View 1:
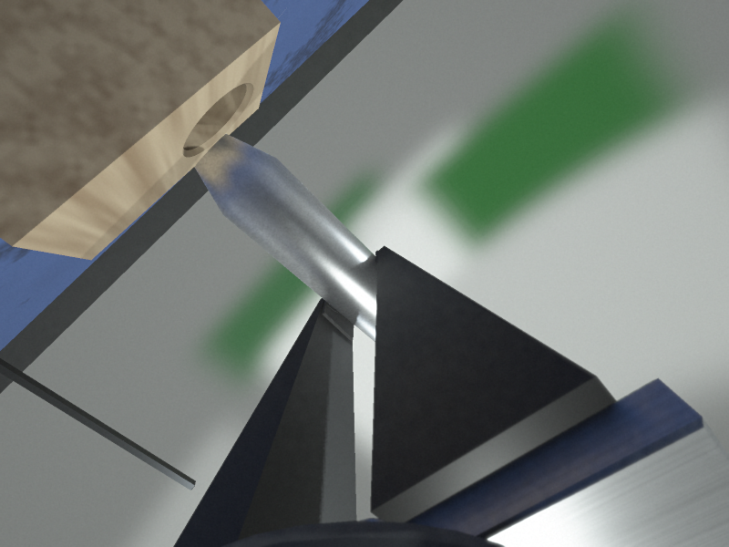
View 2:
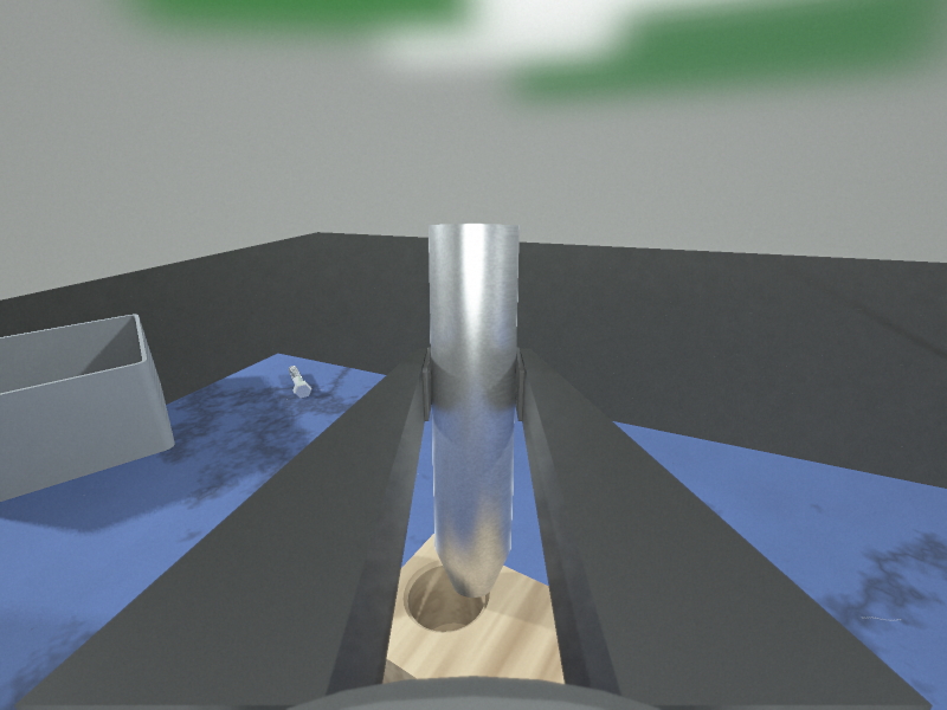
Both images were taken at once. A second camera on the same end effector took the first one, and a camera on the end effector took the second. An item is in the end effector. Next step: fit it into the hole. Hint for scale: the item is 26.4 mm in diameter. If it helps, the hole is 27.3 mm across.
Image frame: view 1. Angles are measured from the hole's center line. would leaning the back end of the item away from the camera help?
no

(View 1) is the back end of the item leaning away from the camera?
yes

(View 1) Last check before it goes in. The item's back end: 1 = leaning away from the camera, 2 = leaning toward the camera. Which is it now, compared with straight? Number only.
1

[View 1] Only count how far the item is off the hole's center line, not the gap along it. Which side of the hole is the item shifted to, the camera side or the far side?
The far side, 4.2 mm.

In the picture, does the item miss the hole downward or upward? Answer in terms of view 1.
It misses downward in the picture.
